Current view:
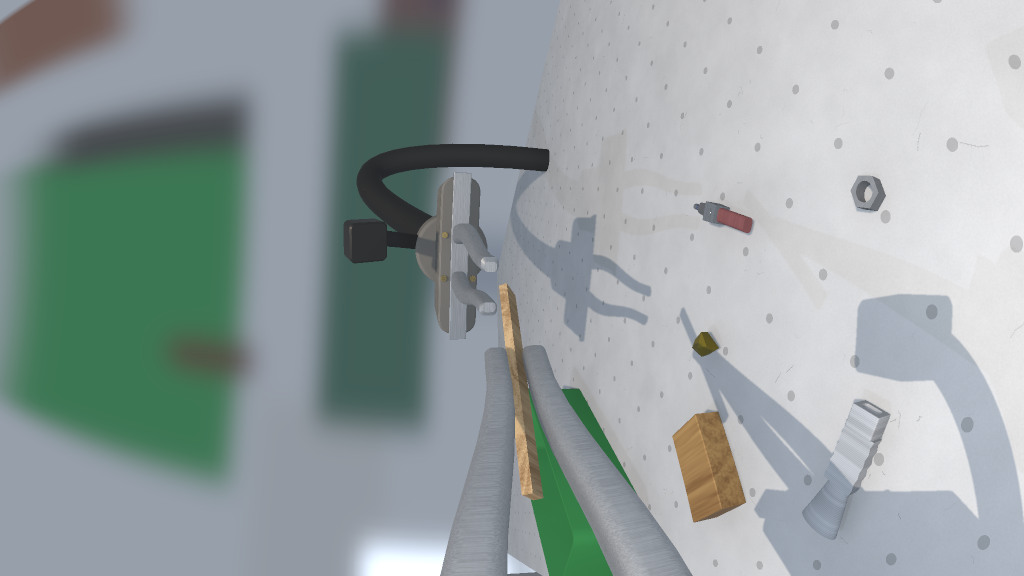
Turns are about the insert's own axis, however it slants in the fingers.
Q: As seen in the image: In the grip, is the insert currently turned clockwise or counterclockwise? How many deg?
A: 26 deg counterclockwise
